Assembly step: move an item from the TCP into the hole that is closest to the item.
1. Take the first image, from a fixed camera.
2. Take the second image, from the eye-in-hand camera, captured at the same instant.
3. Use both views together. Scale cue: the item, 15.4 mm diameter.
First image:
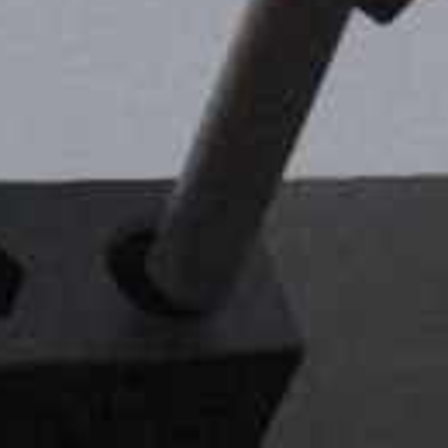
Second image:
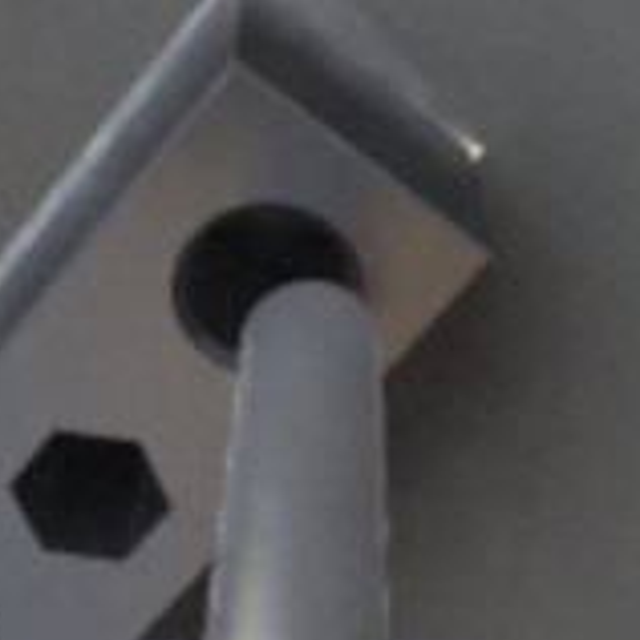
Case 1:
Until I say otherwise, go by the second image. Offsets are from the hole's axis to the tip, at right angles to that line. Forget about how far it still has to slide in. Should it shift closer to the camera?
Yes
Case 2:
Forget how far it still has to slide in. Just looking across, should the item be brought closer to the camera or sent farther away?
closer
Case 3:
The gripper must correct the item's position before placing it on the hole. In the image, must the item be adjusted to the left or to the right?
To the left
